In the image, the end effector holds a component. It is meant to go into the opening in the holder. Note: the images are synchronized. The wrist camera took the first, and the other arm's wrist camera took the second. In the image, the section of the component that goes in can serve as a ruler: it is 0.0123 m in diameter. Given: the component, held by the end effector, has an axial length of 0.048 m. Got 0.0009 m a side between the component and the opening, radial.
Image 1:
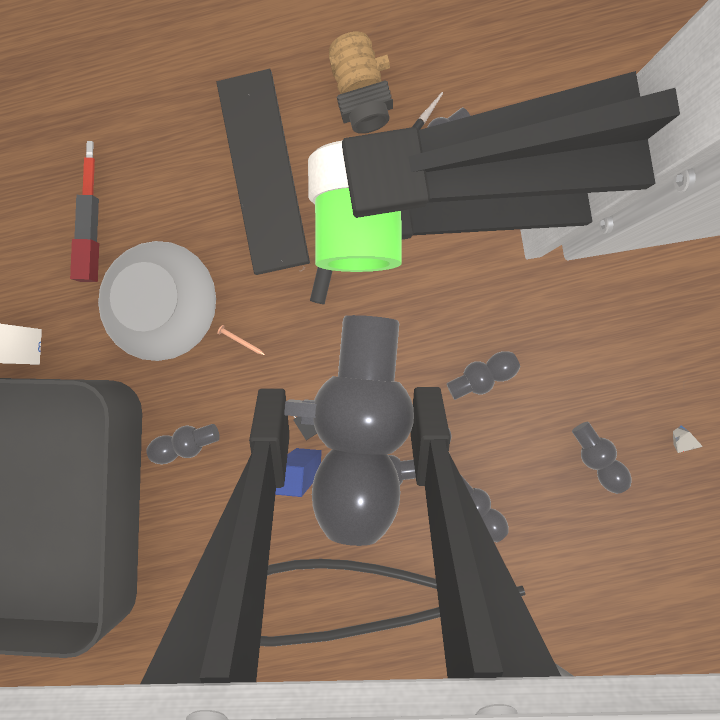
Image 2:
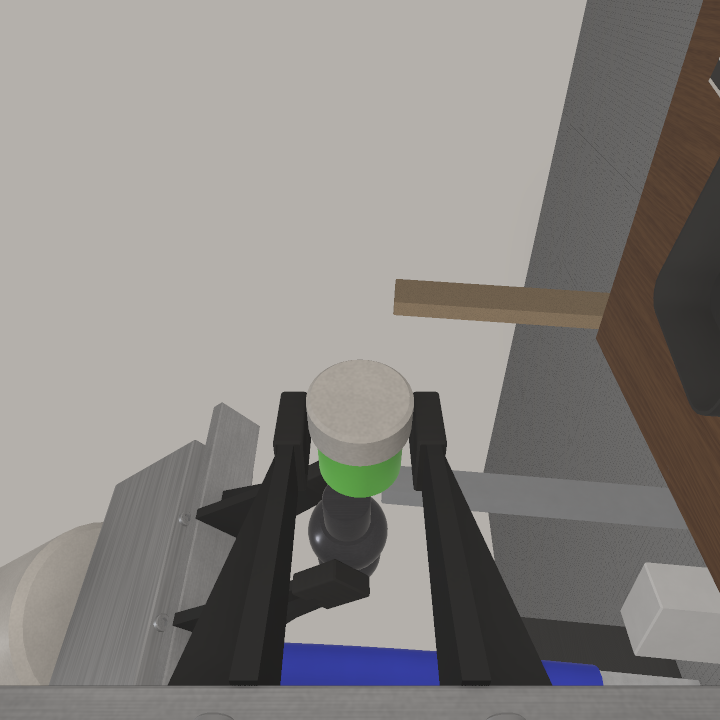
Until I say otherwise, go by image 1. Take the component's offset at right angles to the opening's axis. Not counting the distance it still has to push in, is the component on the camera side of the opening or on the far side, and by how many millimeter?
On the camera side, 3.3 mm.
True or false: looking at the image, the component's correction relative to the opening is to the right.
False
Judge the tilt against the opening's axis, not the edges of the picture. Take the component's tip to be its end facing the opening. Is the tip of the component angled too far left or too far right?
Too far right
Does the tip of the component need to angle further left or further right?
Further left
